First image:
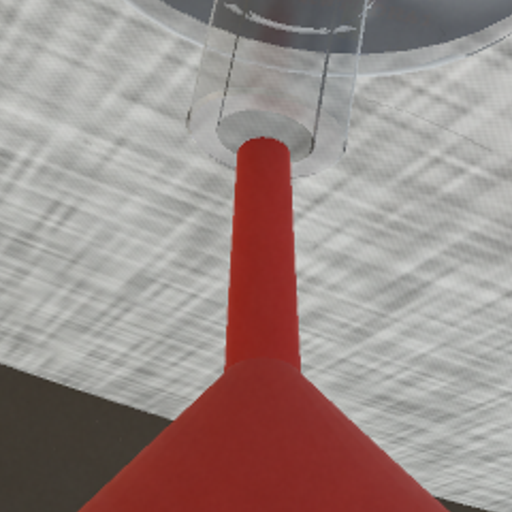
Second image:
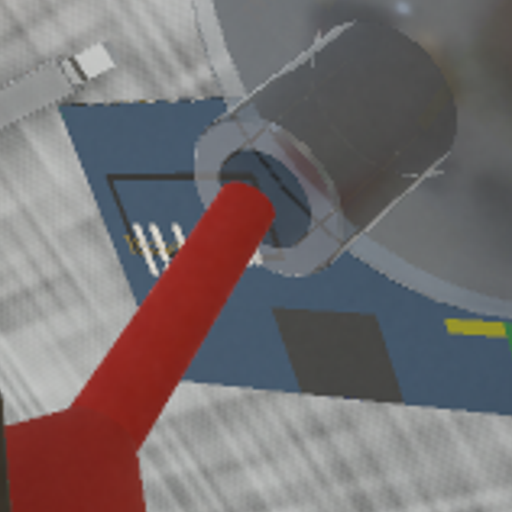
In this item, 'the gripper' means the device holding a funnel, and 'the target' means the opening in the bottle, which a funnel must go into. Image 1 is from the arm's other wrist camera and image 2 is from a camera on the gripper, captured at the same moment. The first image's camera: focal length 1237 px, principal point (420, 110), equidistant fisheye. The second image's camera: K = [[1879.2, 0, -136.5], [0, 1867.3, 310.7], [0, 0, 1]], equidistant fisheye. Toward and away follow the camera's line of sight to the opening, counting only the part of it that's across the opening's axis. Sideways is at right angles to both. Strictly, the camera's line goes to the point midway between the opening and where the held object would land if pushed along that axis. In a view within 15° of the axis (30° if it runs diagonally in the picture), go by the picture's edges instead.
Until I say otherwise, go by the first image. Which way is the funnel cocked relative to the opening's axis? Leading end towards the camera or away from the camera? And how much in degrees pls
13.6 degrees away

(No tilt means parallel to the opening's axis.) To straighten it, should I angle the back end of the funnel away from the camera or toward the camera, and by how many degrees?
Away from the camera, 13.6 degrees

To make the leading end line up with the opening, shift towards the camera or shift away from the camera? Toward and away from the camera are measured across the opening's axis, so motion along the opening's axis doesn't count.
Towards

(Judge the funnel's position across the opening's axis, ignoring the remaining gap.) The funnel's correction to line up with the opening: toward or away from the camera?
Toward

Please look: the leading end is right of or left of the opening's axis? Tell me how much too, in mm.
0.1 mm right

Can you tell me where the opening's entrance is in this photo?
(265, 138)

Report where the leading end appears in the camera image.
(263, 155)

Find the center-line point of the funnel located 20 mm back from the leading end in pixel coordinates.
(262, 329)

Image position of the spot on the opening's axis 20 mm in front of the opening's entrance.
(230, 332)

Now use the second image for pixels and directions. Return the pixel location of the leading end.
(247, 204)

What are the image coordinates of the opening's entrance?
(264, 199)

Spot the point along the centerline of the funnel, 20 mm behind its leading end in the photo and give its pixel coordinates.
(132, 384)

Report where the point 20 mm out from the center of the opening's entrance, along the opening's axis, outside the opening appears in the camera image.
(113, 325)

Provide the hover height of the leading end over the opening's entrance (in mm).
1.6

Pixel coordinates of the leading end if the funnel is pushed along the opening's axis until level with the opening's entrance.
(258, 195)

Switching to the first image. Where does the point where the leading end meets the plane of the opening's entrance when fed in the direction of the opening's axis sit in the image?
(266, 141)

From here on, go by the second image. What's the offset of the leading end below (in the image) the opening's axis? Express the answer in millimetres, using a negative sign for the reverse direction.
-0.6

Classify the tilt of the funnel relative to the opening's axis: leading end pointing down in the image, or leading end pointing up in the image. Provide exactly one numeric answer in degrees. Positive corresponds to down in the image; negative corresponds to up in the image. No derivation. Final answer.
-14.6

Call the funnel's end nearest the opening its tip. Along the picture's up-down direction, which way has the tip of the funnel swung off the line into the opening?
Upward
